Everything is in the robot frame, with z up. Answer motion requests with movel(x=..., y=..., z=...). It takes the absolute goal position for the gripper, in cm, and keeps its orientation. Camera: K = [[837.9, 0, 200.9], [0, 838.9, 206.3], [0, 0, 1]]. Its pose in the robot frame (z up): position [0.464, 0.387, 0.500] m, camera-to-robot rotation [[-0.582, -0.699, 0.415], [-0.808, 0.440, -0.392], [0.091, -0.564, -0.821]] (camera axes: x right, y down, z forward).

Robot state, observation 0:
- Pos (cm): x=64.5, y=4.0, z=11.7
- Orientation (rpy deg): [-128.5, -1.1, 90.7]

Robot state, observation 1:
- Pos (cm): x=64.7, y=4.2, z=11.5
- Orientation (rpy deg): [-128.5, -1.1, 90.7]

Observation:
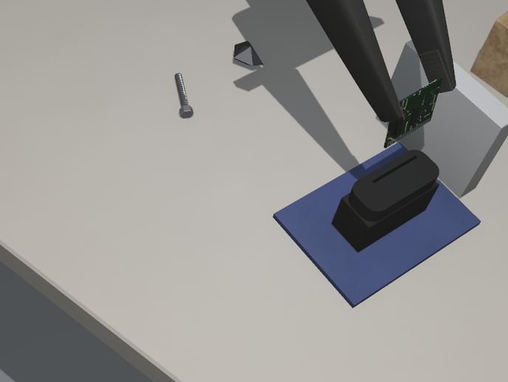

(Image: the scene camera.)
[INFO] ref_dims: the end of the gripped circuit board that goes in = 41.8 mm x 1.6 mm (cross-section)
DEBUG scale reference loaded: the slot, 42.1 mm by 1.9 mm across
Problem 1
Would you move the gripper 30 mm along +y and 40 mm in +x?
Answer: movel(x=68.7, y=7.2, z=11.5)

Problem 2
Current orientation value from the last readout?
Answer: [-128.5, -1.1, 90.7]

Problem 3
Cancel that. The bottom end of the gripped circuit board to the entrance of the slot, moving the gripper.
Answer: movel(x=64.4, y=4.2, z=8.0)
